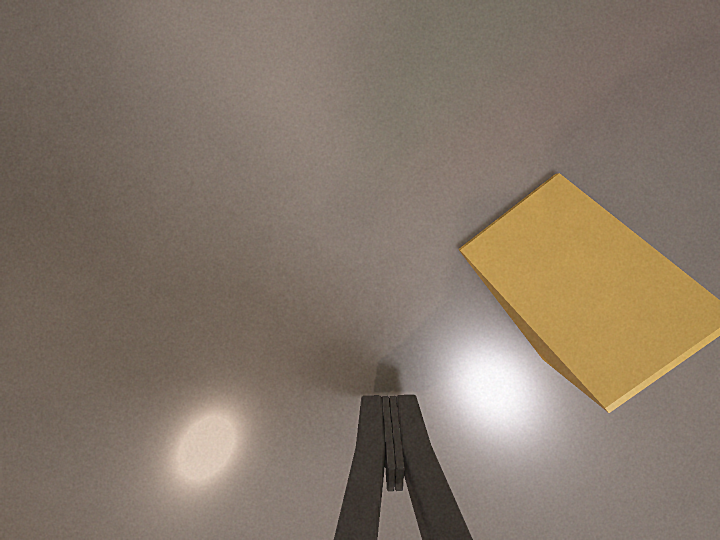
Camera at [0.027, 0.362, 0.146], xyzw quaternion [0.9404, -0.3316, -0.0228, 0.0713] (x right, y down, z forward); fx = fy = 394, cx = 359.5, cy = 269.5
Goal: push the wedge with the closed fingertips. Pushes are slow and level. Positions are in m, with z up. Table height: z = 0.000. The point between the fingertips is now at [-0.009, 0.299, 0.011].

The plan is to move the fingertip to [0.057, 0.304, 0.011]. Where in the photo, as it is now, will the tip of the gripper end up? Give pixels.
[527, 286]

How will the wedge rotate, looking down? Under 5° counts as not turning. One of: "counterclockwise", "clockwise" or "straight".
clockwise

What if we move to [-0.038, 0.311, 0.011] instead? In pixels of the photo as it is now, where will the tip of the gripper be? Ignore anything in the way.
[306, 429]

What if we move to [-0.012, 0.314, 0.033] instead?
[357, 413]

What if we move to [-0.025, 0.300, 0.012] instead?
[353, 433]

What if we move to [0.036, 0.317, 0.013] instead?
[459, 296]
